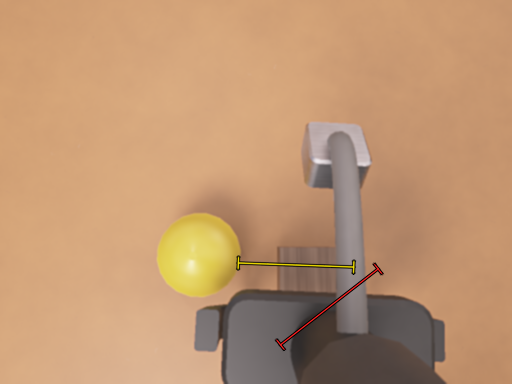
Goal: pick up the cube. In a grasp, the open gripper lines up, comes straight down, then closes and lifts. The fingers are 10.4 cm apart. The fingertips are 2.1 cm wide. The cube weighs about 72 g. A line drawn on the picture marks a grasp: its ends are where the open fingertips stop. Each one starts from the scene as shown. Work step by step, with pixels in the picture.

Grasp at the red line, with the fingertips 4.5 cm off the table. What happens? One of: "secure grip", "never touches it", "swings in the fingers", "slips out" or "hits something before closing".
Open fingertips: (280, 344) and (378, 268)
Way in: clear.
The fingers overlap it by 0.5 cm from their tips.
They meet a corner or a slope.
That's too steep for friction to hold.
Answer: slips out

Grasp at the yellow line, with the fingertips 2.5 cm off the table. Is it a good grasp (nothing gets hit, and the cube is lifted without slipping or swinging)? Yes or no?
Open fingertips: (238, 262) and (353, 267)
Way in: a finger hits the ball at (226, 261).
Answer: No
